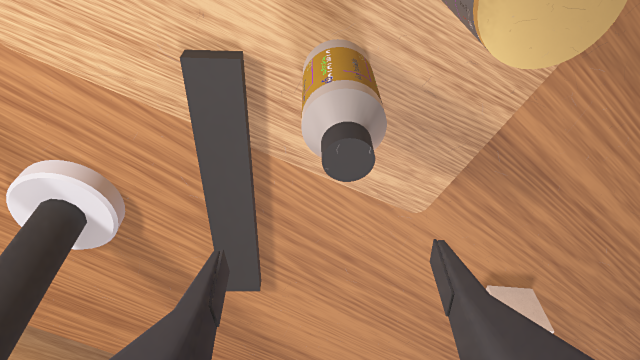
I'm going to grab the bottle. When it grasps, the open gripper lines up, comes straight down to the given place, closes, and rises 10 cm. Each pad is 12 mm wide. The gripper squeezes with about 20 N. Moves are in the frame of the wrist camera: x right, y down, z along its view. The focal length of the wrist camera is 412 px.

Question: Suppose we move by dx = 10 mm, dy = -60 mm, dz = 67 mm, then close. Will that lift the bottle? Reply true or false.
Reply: false
